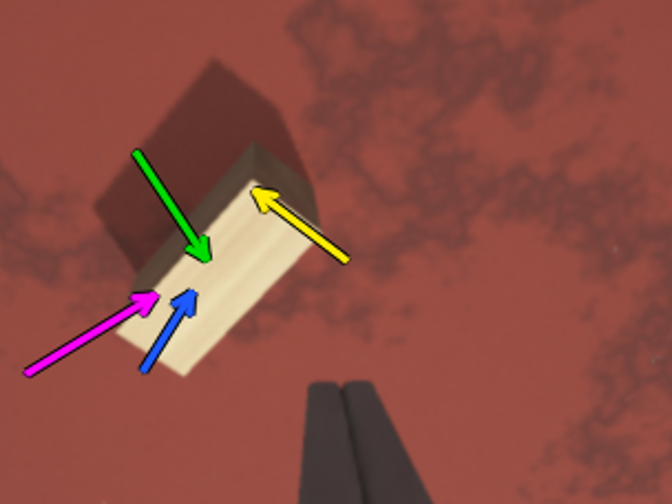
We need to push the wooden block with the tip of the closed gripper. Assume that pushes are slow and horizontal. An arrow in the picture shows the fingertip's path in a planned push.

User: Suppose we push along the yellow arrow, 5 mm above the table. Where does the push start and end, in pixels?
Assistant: From (345, 259) to (256, 191)

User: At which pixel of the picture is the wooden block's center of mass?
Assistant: (219, 256)

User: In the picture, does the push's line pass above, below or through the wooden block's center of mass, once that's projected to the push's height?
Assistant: Above it

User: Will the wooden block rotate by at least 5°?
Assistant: Yes
